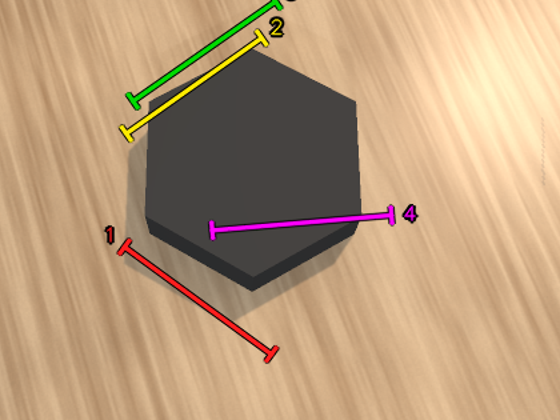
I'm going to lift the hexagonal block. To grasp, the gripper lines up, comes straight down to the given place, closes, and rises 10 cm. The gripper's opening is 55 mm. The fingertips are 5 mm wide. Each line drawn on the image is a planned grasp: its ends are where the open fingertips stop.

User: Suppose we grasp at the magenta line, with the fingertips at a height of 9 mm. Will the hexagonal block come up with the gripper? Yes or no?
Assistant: No
